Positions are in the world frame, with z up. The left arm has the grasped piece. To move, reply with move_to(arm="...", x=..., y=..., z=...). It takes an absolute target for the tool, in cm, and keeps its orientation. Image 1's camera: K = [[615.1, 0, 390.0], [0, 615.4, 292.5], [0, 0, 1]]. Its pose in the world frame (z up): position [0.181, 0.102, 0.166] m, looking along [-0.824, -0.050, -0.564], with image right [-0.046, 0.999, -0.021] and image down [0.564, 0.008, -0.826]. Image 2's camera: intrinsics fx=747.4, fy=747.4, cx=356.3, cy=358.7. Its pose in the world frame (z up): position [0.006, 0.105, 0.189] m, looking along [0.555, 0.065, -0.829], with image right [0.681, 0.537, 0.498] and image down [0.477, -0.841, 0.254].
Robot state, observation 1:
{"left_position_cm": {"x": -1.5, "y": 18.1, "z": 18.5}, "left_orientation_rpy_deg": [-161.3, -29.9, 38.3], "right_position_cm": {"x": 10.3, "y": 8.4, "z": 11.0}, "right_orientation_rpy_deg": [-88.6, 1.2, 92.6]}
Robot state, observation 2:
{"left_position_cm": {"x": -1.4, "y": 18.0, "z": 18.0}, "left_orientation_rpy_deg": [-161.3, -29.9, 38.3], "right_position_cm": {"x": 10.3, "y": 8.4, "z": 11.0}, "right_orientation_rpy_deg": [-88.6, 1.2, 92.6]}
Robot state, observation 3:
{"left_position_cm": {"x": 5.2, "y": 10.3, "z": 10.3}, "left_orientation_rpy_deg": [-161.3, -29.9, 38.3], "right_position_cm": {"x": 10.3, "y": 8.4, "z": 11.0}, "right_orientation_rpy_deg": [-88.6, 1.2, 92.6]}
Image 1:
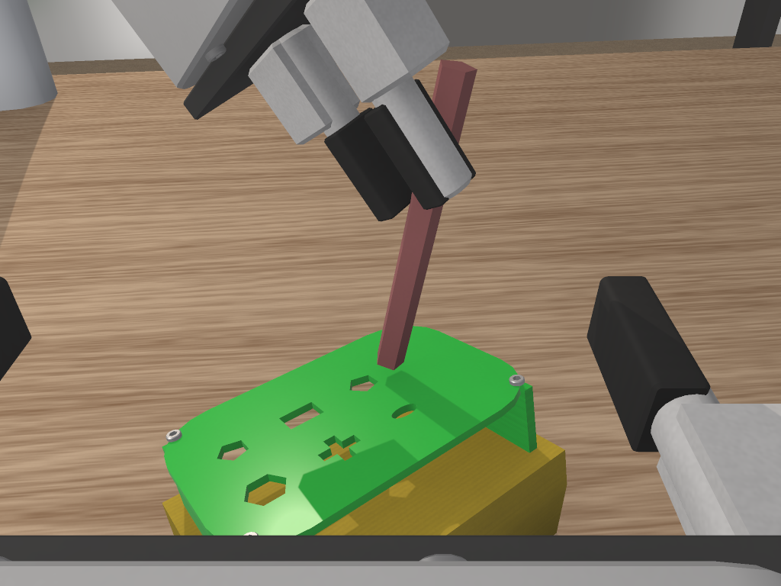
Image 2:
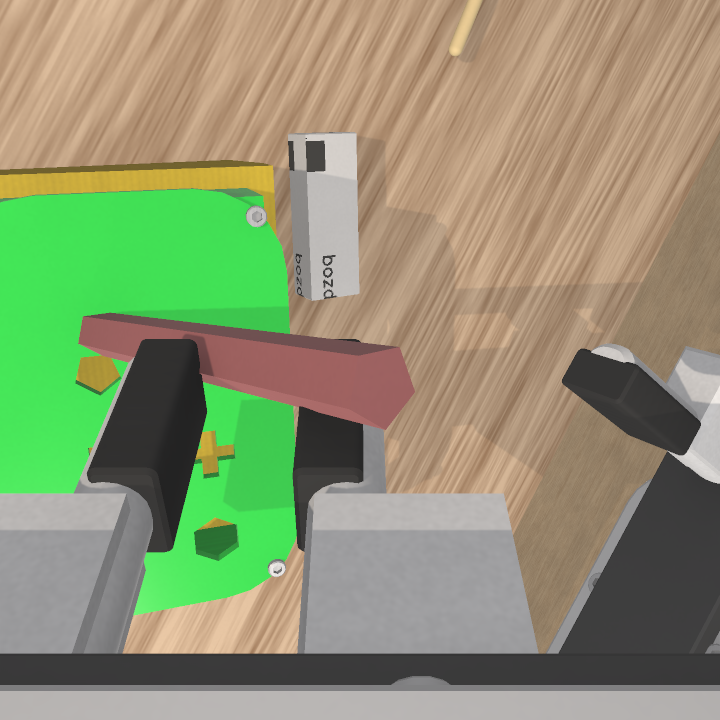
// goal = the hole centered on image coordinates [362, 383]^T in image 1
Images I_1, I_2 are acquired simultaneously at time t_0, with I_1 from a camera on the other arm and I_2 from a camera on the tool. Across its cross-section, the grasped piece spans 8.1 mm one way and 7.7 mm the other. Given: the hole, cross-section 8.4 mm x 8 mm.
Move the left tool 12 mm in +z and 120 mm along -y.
move_to(arm="left", x=5.2, y=-1.7, z=11.5)
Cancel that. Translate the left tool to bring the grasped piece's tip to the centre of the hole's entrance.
move_to(arm="left", x=5.7, y=9.6, z=9.9)
